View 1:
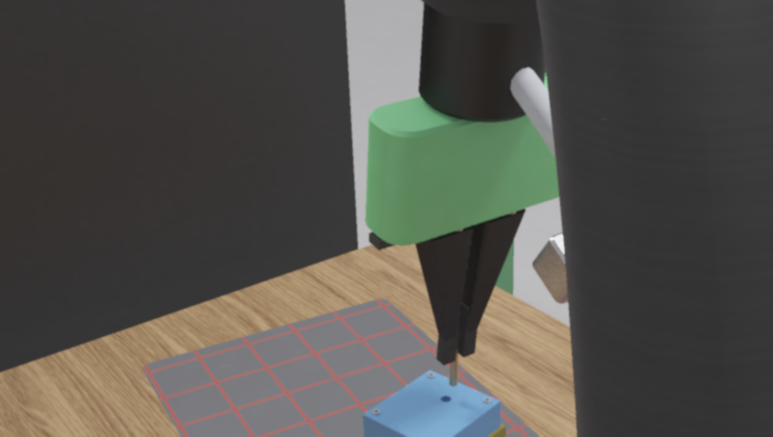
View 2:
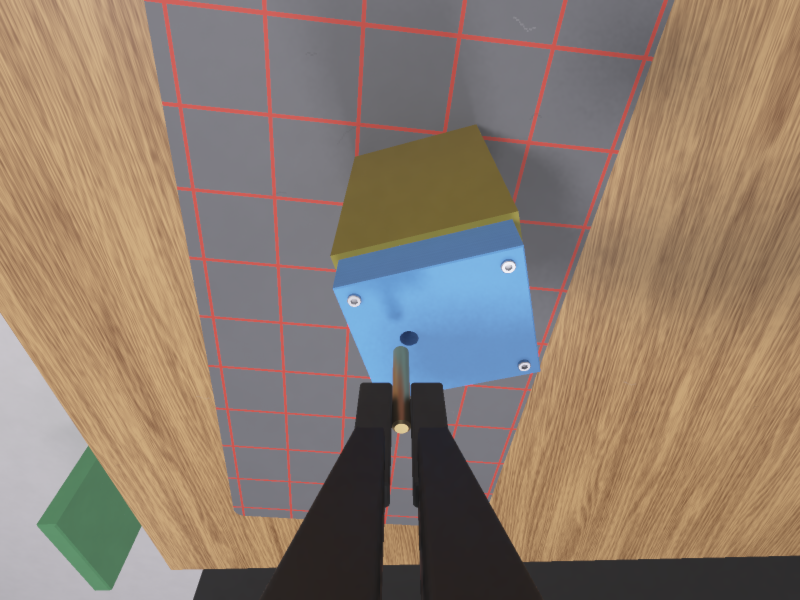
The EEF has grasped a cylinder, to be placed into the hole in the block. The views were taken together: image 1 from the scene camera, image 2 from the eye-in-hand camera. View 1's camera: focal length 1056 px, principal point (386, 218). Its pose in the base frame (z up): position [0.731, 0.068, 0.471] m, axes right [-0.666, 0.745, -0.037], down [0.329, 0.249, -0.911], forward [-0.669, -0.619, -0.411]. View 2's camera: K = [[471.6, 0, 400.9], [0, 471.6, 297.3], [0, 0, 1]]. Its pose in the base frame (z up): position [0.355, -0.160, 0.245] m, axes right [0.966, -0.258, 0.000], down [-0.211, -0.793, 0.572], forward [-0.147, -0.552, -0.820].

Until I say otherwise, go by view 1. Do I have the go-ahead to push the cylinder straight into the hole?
No. Tilt the cylinder's rear end 2° farther from the camera, pivoting on its tip. Shift the cylinder 4.4 mm left and 1.4 mm farther from the camera. Then push it straight in.
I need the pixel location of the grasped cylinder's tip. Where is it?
(453, 384)
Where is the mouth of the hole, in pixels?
(445, 398)
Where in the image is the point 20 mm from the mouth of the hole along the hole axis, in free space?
(445, 369)
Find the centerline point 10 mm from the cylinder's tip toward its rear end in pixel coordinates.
(453, 370)
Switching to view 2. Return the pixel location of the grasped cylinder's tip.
(400, 350)
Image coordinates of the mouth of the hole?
(409, 338)
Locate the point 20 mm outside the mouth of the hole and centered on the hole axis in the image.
(409, 381)
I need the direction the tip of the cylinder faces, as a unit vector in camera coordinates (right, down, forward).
[-0.01, -0.53, 0.85]
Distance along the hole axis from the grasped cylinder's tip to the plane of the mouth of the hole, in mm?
10.5 mm
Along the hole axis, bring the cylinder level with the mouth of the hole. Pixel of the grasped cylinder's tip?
(400, 330)
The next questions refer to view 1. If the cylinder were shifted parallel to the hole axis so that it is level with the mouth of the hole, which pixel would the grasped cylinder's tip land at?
(453, 400)
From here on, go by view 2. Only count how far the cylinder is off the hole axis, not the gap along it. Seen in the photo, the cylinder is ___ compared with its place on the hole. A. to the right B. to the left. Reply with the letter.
B
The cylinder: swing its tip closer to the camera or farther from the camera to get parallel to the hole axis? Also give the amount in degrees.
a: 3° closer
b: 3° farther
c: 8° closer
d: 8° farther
a
